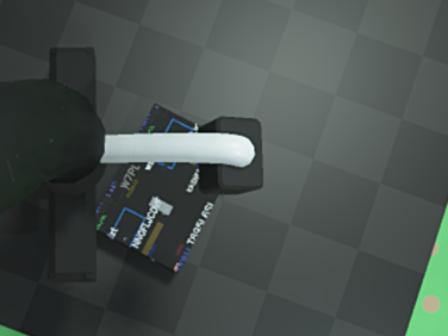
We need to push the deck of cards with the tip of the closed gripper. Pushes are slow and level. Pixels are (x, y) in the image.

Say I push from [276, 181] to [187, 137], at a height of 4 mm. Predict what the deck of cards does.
It slides, and turns counterclockwise by about 35° (seen from above).

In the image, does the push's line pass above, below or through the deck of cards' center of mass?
Above it

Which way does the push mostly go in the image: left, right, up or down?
left
